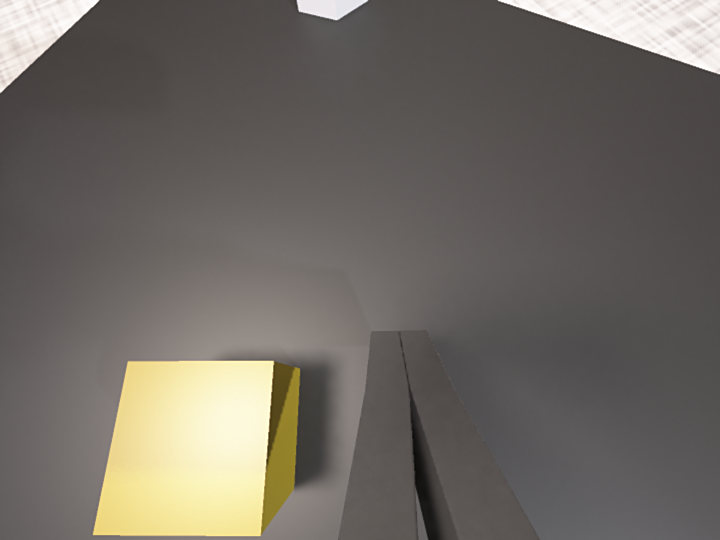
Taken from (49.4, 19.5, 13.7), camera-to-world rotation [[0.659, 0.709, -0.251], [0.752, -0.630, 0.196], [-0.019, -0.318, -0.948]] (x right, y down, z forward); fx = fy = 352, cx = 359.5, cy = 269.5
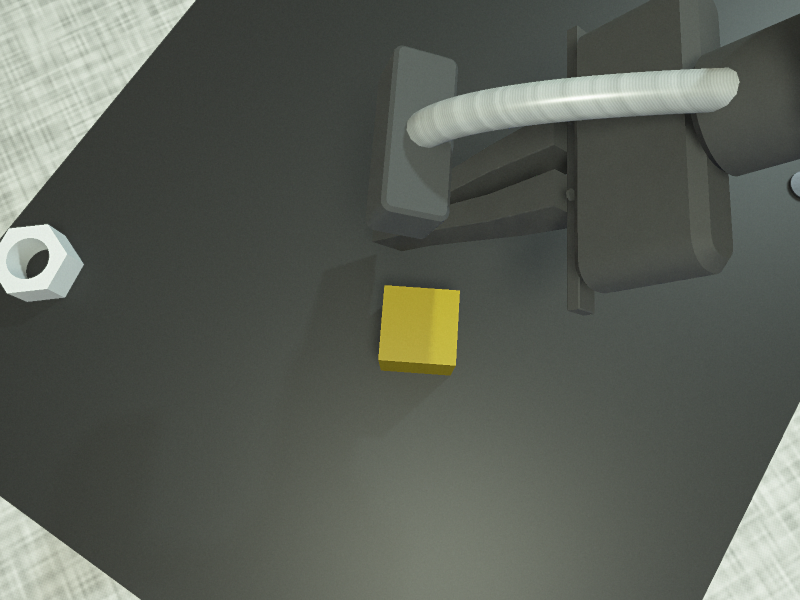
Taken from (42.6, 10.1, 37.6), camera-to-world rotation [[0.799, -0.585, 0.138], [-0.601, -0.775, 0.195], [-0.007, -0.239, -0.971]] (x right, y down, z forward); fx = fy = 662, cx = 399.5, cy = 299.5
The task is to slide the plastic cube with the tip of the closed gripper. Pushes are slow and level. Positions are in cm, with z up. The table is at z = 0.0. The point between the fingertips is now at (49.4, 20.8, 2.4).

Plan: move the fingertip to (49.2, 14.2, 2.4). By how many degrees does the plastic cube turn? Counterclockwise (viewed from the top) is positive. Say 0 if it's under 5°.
-35

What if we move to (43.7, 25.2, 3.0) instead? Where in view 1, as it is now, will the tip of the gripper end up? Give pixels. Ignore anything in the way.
(381, 152)

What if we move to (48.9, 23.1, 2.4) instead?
(439, 298)

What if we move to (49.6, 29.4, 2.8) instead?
(585, 194)

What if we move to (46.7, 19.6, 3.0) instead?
(312, 317)

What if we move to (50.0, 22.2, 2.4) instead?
(443, 344)
